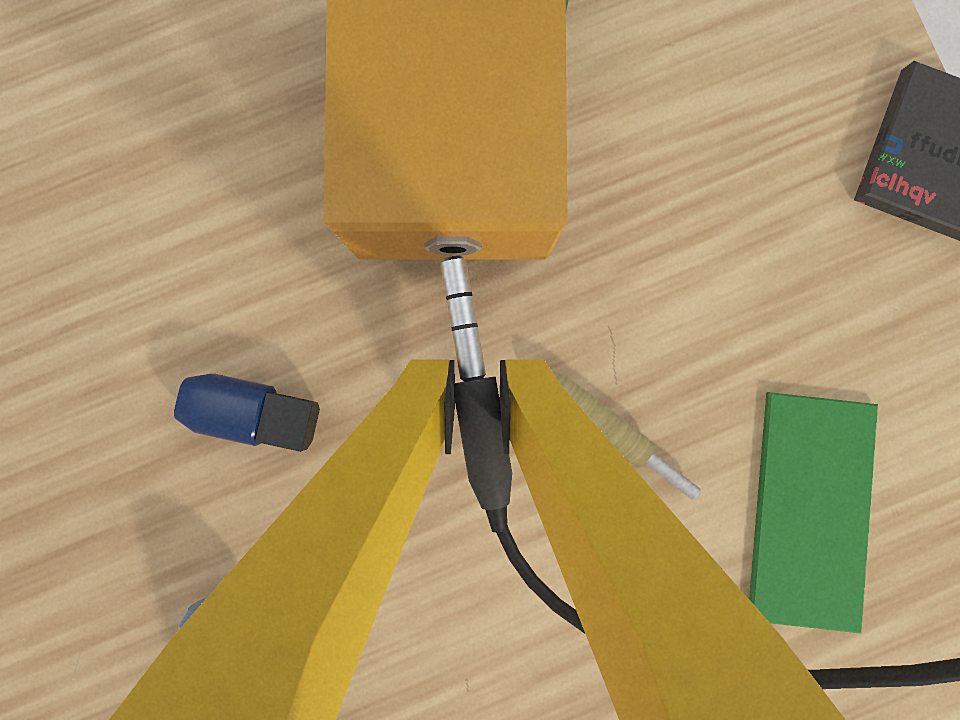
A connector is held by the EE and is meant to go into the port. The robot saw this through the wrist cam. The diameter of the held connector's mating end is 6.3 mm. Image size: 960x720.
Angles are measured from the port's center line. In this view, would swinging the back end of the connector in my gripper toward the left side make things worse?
No
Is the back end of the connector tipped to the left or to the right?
right
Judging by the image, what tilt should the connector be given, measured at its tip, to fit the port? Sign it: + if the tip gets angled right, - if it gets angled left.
10°
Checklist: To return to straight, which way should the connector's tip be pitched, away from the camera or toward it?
The tip should be pitched 2° away from the camera.
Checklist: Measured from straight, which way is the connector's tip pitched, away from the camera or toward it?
The tip is pitched 2° toward the camera.
